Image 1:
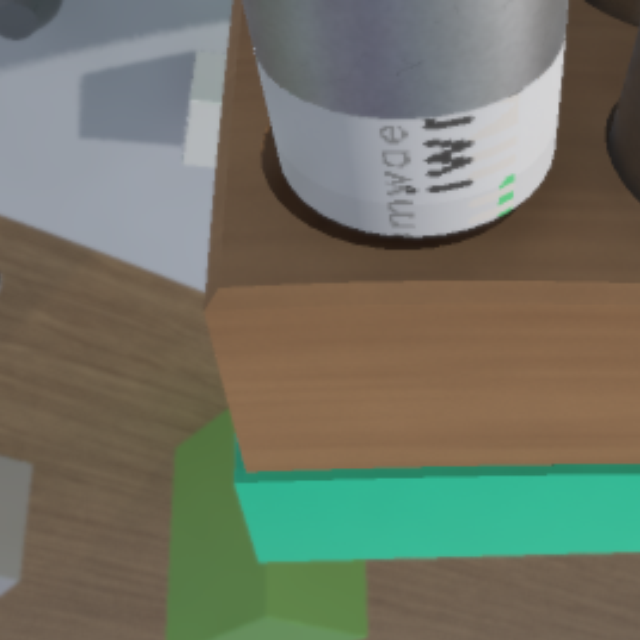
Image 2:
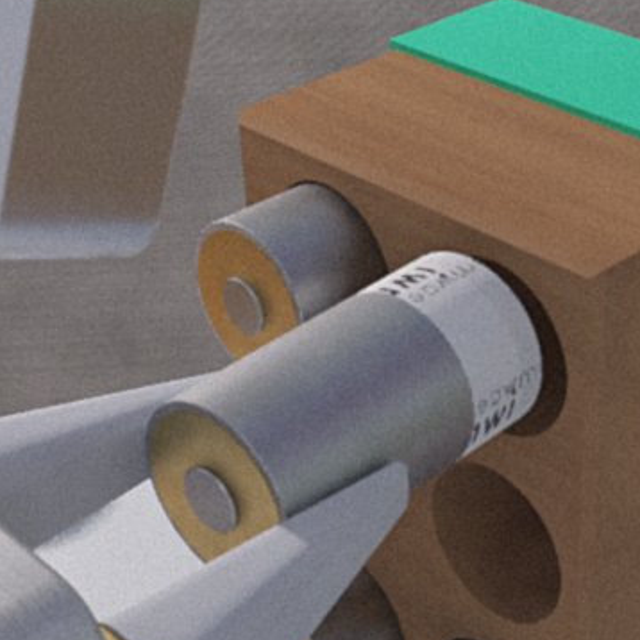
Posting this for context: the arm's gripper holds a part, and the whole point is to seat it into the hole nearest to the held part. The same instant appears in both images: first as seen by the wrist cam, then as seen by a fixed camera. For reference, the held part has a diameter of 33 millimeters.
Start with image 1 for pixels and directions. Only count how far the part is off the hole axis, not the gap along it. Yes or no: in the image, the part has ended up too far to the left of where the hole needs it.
No
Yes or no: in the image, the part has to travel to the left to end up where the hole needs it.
Yes
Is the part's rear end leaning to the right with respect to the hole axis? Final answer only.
No
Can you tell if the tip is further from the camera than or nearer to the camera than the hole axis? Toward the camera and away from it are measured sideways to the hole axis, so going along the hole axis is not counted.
Nearer
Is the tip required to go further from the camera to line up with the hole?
Yes
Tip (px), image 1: [416, 136]
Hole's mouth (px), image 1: [399, 146]
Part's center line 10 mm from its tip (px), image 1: [411, 74]
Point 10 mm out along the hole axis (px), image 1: [401, 88]
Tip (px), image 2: [468, 339]
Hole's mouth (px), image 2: [494, 347]
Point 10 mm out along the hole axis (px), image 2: [454, 369]
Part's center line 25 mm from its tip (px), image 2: [372, 399]
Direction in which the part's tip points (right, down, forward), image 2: [0.67, -0.44, 0.60]
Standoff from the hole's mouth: 5 mm
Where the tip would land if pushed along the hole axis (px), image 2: [487, 328]
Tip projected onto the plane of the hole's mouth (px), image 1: [414, 163]
